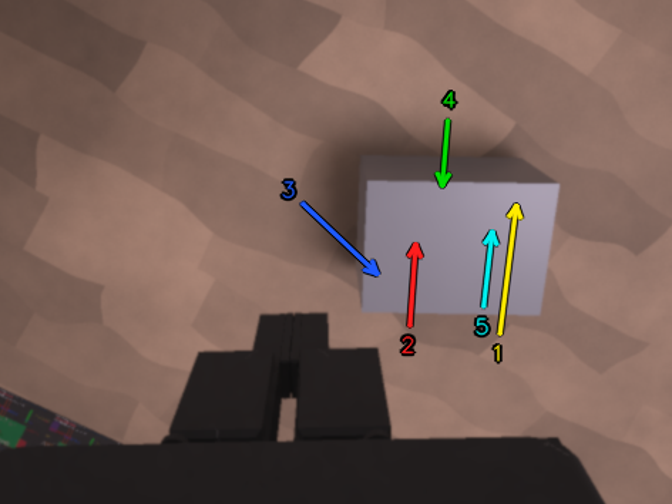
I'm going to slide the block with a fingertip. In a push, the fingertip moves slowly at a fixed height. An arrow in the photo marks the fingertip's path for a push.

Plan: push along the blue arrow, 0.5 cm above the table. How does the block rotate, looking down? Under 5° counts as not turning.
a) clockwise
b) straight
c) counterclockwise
c
